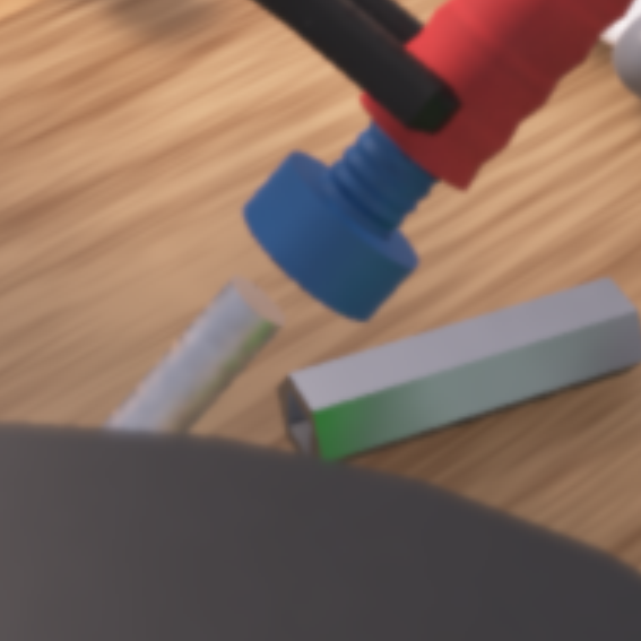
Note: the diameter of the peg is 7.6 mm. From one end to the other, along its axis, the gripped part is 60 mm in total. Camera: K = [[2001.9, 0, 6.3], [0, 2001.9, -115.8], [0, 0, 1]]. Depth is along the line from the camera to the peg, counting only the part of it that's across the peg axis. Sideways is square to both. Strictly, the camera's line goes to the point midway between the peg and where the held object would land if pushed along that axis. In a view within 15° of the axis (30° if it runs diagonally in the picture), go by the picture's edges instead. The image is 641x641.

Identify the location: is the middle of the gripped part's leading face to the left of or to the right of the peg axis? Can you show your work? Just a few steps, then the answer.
Leading end at [304, 263], peg at [258, 300]
Gap along the axis ≈ 6.3 mm
Pushed straight on, it lands at [267, 305]
Its miss has a component of 10.0 px to the right
Scale that way ≈ 9.41 px/mm
Offset = 10.0 / 9.41 = 1.1 mm
So: right
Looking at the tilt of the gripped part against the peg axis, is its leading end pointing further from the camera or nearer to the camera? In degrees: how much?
nearer, 1°
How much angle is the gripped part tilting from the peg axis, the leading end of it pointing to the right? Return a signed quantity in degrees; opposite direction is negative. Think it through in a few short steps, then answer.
Leading end at [304, 263]
30 mm back along its center line: [488, 58]
If it were straight, that would be at [487, 58]
The difference has a component of 1.4 px to the right
At about 9.75 px/mm, that's 1.4 / 9.75 = 0.1 mm
Its tail end leans asin(0.1 / 30) = 0° that way
So: 0
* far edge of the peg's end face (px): [265, 292]
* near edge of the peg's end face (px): [251, 307]
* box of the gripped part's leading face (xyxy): [240, 205, 368, 323]
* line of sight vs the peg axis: 73°
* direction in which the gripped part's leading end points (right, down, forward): [-0.62, 0.76, 0.21]
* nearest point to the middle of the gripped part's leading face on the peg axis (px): [295, 258]
